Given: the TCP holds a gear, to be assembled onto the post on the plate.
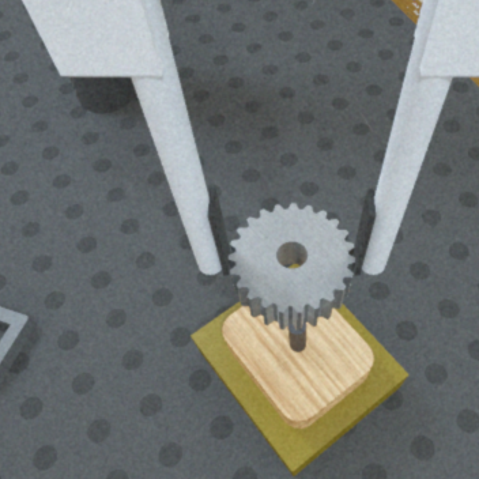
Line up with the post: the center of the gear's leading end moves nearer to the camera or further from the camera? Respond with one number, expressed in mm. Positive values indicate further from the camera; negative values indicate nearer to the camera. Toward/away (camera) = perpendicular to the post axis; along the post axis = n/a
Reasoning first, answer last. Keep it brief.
Lower end at (291, 276), post at (297, 325)
Gap along the axis ≈ 58.4 mm
Pushed straight on, it lands at (294, 336)
Its miss has a component of 10.7 px nearer to the camera
Scale that way ≈ 1.98 px/mm
Offset = 10.7 / 1.98 = 5.4 mm
Final answer: 5.4
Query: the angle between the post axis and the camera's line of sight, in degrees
23°
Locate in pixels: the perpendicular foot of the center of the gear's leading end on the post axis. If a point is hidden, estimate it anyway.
(295, 262)
